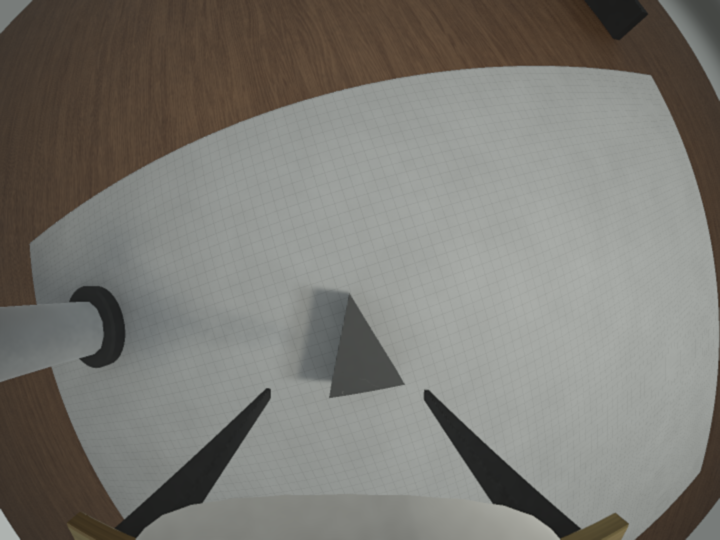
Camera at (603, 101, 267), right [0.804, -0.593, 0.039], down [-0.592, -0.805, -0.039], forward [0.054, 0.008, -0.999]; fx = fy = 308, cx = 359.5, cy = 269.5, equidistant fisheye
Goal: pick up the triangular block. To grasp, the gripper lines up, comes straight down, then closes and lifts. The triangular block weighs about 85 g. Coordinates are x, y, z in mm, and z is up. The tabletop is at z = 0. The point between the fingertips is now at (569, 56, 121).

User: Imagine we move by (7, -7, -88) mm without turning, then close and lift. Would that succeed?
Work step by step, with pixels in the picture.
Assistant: Open fingertips: (310, 356) and (408, 356)
Their height above the table: 32 mm
Way in: clear.
The fingers overlap it by 9 mm from their tips.
Width at the pads: 41 mm
Once gripped, the pads press on it about 20° from head-on.
Weight: about 85 g
Center of mass: (360, 354), 1 mm horizontally from the middle of where it's gripped
The pads can hold that.
Answer: Yes
